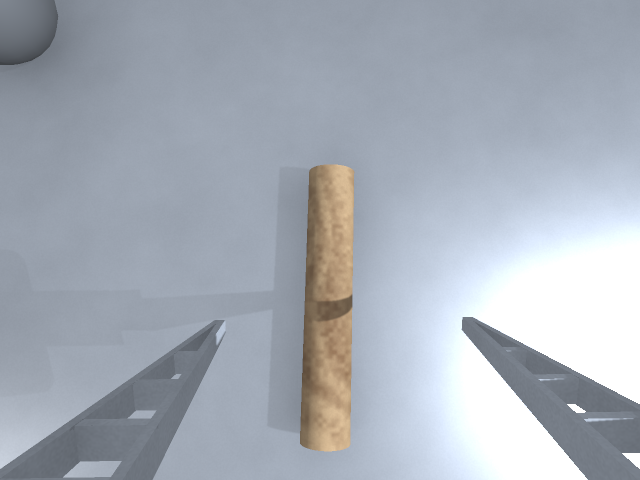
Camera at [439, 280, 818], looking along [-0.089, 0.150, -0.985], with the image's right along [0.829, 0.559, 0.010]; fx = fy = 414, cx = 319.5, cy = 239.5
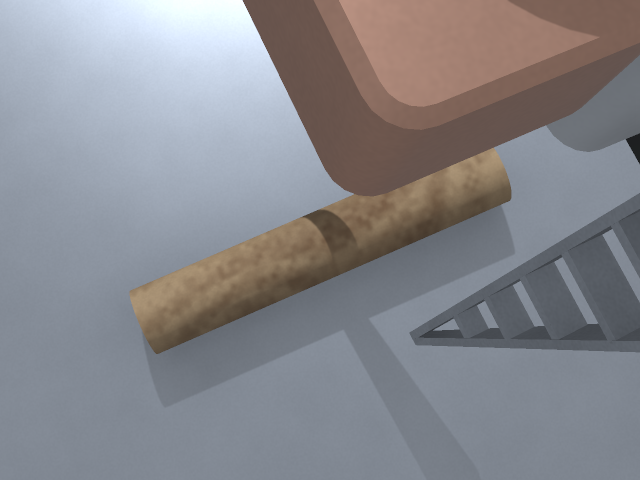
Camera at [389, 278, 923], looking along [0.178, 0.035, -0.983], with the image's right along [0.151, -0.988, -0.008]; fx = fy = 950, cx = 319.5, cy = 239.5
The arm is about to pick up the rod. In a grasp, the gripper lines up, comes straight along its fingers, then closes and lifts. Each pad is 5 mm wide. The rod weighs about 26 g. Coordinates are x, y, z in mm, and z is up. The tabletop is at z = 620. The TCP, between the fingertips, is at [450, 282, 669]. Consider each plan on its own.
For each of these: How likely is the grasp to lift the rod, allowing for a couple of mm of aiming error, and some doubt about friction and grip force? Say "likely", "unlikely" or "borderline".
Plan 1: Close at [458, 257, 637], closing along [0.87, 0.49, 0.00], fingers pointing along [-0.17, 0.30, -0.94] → borderline
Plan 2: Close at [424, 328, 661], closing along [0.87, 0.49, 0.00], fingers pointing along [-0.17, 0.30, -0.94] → unlikely
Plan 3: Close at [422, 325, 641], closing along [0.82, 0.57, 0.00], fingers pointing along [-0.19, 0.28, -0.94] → unlikely
